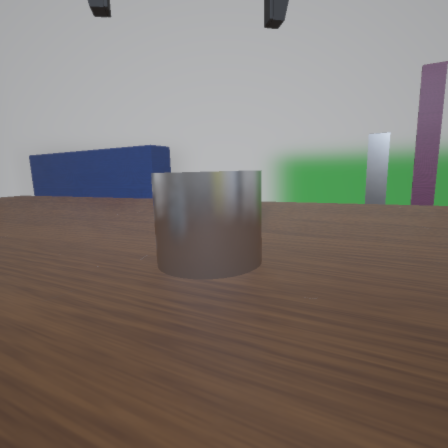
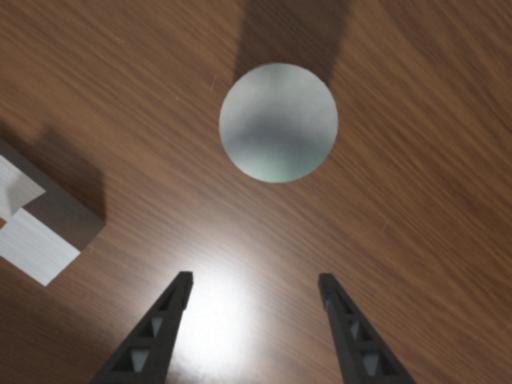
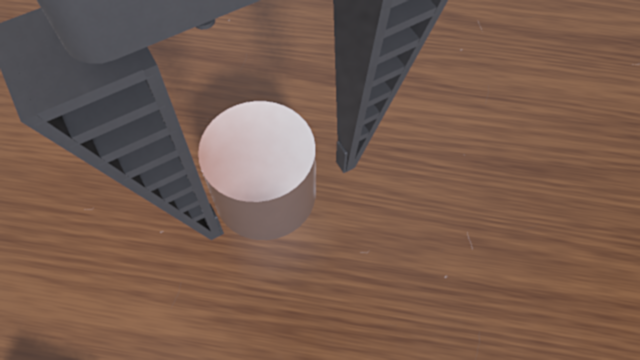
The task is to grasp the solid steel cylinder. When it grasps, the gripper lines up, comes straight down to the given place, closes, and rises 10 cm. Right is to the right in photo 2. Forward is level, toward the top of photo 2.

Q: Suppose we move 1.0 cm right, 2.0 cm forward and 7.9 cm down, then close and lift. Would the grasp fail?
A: Yes.

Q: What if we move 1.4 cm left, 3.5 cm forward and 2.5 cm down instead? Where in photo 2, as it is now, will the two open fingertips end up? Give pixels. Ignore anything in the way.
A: [169, 185] and [286, 186]

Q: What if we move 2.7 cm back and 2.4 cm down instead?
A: [205, 287] and [306, 289]

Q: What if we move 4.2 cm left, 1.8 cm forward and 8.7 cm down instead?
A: [155, 174] and [237, 175]

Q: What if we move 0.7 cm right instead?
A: [208, 277] and [333, 279]

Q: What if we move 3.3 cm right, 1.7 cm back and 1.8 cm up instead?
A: [266, 338] and [400, 340]

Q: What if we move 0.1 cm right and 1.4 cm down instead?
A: [201, 259] and [315, 260]

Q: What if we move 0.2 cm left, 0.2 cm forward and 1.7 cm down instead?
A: [196, 251] and [309, 253]
